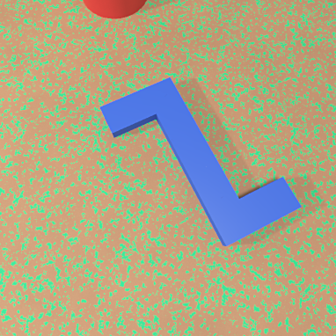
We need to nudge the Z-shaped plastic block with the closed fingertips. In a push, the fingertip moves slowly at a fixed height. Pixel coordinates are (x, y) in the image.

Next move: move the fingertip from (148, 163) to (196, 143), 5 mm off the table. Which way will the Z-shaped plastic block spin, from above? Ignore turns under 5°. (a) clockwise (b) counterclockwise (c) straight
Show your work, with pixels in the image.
In the image, it goes mostly right.
The center of mass is at (194, 156).
The push's line passes above the center of mass.
Pushing right, above the center of mass, turns it clockwise.
Answer: a
